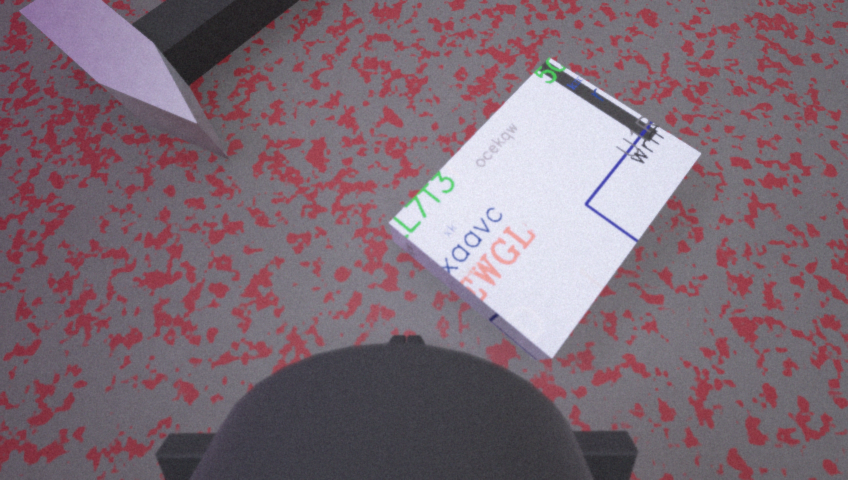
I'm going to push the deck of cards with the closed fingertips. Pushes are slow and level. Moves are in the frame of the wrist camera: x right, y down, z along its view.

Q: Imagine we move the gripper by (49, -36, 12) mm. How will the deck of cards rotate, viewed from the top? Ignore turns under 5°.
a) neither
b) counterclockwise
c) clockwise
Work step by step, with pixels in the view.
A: The push goes from (406, 339) to (540, 233).
In the view, it goes mostly right.
The center of mass is at (542, 198).
The push's line passes below the center of mass.
Pushing right, below the center of mass, turns it counterclockwise.
Answer: b
